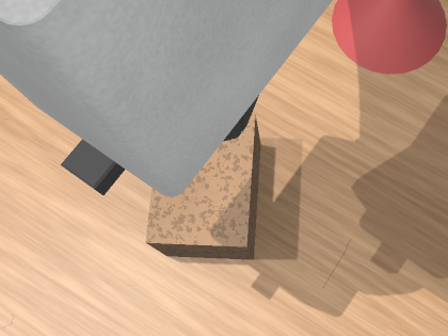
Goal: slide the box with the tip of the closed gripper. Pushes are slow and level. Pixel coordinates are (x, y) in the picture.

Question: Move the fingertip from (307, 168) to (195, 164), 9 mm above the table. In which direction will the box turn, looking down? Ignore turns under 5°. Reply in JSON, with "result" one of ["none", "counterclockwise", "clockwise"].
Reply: {"result": "counterclockwise"}
